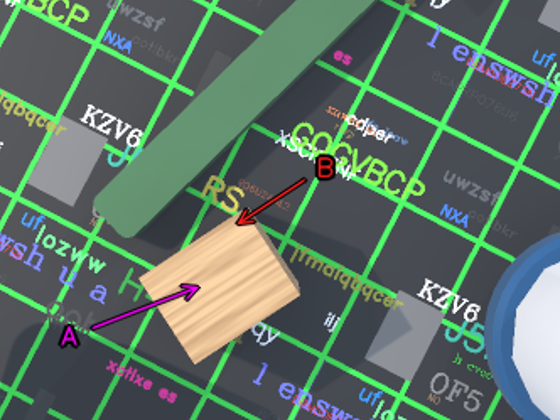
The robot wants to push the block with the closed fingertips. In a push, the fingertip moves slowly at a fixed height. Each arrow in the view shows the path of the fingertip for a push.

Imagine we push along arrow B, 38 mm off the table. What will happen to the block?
It slides, and turns counterclockwise by about 25° (seen from above).
